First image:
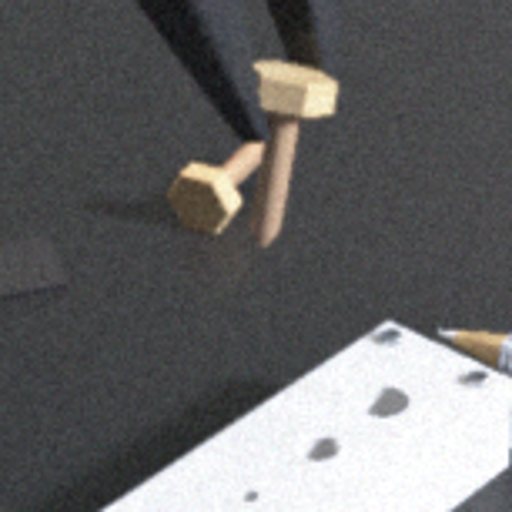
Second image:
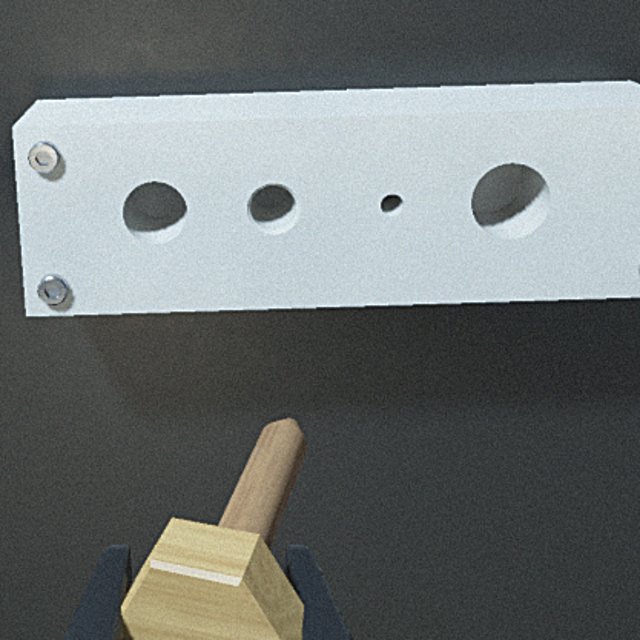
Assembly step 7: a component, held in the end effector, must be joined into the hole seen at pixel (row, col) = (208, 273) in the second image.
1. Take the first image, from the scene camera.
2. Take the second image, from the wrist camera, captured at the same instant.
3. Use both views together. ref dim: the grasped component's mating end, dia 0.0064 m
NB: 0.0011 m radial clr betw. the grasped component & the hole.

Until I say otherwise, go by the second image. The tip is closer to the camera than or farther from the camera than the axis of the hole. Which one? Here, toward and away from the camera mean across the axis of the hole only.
farther
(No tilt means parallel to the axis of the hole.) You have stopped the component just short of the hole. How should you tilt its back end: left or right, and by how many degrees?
Right, 19.6°
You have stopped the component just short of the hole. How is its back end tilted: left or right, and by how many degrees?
Left, 19.6°
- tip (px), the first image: (261, 243)
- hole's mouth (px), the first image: (318, 447)
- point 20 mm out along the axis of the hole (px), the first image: (316, 371)
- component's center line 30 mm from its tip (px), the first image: (286, 105)
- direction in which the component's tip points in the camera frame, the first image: [-0.21, 0.94, 0.29]
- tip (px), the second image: (290, 426)
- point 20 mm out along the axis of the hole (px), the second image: (282, 249)
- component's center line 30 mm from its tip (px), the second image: (221, 592)
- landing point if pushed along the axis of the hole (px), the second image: (268, 290)
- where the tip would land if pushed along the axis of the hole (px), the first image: (267, 416)
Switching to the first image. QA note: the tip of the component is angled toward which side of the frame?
Left
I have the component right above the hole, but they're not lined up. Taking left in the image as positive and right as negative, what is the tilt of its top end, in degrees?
-11.3°
